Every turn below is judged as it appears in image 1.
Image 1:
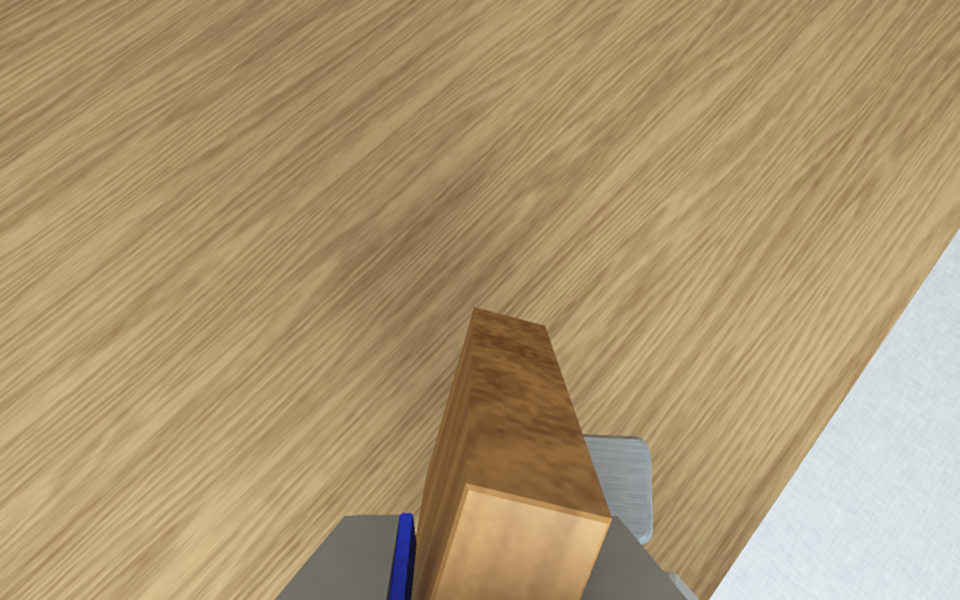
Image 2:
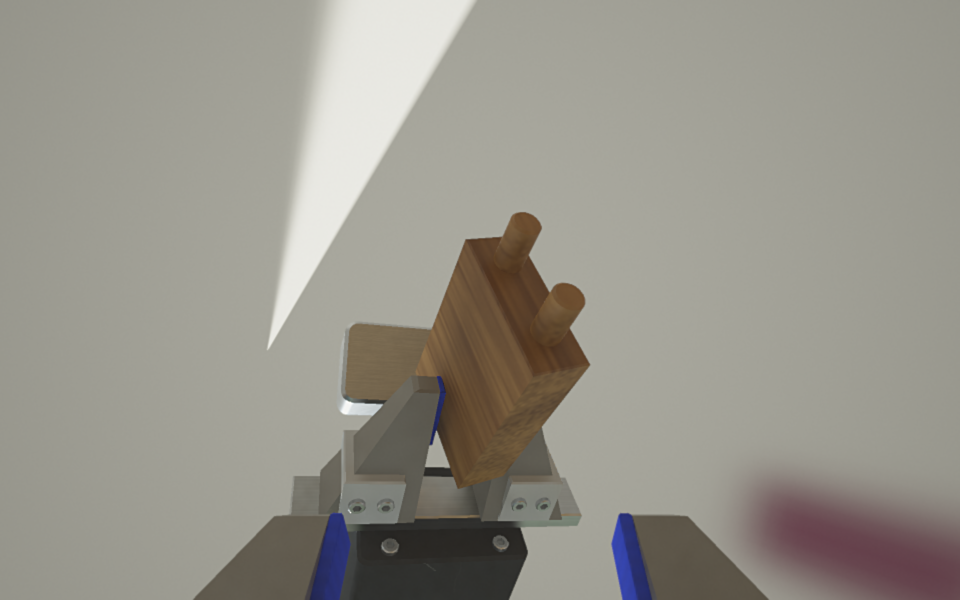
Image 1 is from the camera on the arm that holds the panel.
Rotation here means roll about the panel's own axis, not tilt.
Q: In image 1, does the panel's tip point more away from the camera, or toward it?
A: away
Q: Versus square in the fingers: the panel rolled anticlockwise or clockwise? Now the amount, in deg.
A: 15.5° clockwise
